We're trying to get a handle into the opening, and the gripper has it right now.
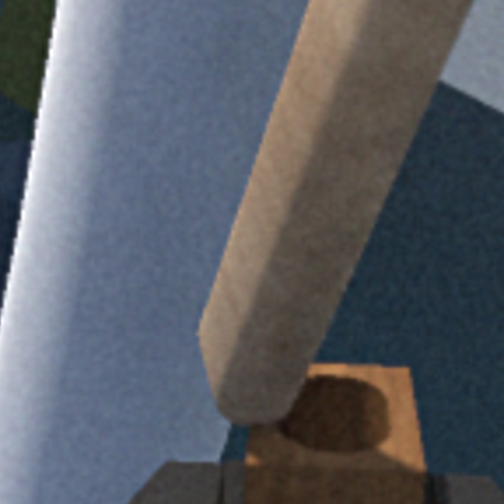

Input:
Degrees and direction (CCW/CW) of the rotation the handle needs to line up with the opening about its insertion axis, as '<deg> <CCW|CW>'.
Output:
21 CW

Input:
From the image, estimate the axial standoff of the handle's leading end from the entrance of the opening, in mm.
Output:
1.9 mm

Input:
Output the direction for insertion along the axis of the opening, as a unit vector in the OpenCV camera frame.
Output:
[-0.04, 0.92, 0.39]

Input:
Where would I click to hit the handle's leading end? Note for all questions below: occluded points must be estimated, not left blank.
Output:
(235, 390)

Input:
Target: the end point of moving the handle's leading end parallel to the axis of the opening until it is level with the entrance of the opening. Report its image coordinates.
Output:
(235, 409)

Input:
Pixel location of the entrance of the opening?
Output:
(333, 411)

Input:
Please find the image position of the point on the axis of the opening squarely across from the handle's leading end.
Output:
(334, 393)

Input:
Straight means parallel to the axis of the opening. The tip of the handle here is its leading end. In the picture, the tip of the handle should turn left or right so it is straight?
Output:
right

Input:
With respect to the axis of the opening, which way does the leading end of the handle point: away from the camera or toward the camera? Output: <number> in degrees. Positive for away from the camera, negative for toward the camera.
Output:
26

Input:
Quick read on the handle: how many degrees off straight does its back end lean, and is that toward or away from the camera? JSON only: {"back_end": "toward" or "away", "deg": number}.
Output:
{"back_end": "toward", "deg": 26}

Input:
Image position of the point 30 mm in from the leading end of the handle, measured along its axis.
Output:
(330, 147)

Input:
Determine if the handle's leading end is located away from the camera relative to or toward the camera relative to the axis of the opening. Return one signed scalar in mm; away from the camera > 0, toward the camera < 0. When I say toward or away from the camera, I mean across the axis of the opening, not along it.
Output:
-0.6

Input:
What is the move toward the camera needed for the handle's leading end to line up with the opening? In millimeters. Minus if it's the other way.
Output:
-0.6
